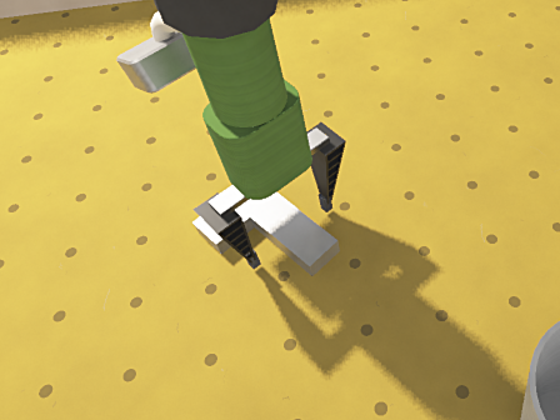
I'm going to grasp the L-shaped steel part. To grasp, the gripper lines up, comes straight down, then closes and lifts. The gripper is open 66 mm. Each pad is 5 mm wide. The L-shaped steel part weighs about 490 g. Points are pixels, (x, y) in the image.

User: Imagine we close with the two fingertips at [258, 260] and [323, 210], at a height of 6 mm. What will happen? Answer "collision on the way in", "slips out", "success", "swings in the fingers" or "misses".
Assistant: success
